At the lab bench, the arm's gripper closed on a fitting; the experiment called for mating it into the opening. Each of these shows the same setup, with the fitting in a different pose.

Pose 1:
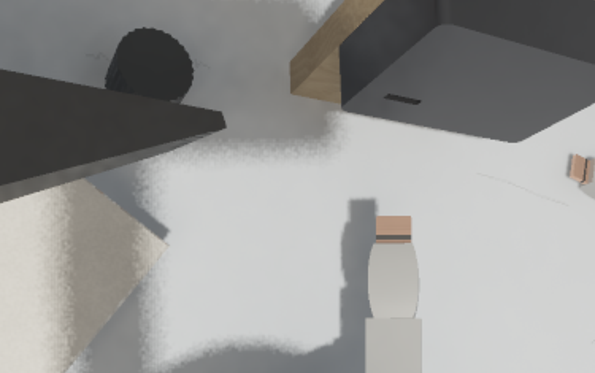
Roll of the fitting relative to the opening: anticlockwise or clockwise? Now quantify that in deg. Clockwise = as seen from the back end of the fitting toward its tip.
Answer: Anticlockwise, 33°
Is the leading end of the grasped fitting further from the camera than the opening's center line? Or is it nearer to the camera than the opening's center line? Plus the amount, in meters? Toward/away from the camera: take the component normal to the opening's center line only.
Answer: Nearer, 0.002 m

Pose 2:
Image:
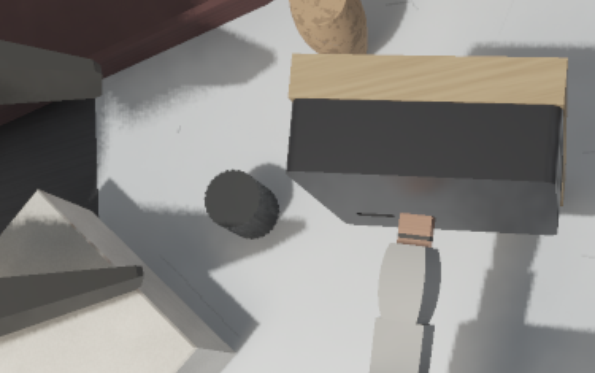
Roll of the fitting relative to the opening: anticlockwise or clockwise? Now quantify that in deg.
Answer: Anticlockwise, 17°
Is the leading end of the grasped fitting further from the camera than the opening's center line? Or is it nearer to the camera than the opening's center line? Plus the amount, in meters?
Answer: Nearer, 0.019 m

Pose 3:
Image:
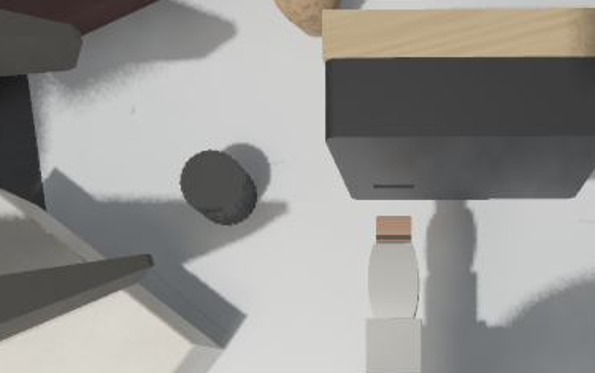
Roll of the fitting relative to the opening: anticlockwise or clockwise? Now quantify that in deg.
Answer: 0°
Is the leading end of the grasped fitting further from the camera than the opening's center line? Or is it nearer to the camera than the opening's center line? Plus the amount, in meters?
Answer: 0.000 m

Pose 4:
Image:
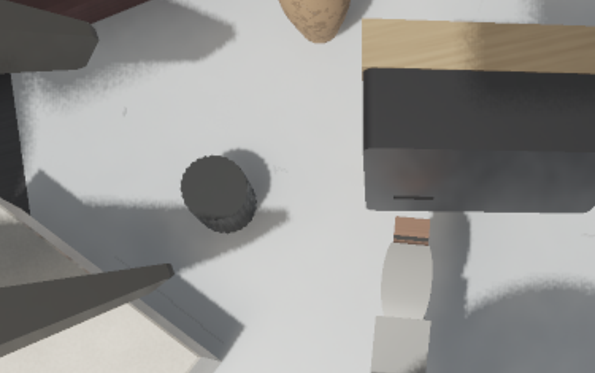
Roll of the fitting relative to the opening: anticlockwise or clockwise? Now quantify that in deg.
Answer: Anticlockwise, 3°
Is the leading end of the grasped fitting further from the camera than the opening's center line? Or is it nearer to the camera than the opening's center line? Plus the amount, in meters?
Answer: Further, 0.003 m

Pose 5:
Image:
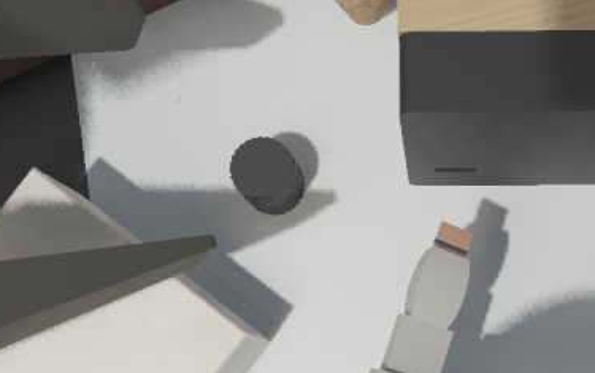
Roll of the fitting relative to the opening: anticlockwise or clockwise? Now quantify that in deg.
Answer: Clockwise, 19°
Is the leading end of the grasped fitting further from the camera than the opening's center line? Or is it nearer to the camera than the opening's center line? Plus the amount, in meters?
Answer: Further, 0.006 m

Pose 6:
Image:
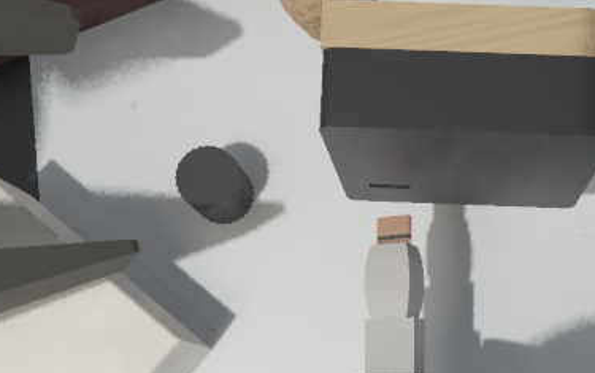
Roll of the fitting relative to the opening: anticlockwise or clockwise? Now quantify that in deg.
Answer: Anticlockwise, 23°
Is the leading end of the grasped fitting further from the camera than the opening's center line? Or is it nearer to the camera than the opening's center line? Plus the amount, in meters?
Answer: Further, 0.003 m

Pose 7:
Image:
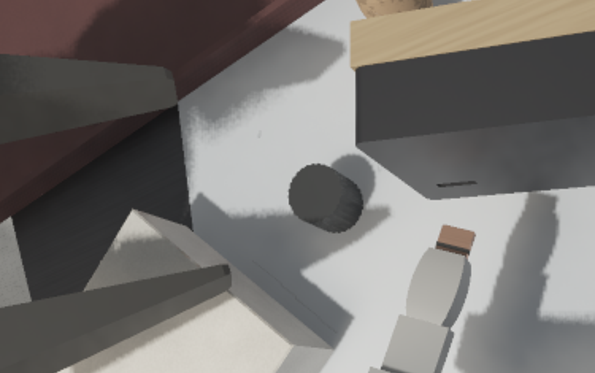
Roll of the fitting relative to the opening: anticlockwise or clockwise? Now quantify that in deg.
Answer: Clockwise, 1°
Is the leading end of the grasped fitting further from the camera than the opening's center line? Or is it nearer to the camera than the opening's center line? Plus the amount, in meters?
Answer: Further, 0.002 m

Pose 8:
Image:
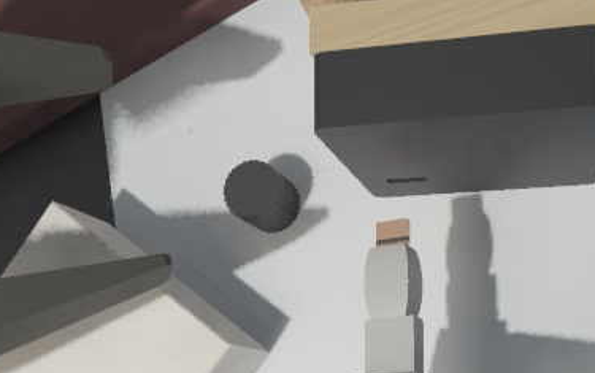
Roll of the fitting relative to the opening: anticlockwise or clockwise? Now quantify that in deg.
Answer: Anticlockwise, 12°
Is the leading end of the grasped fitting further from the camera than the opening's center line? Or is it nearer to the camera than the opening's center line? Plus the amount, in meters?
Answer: Further, 0.004 m
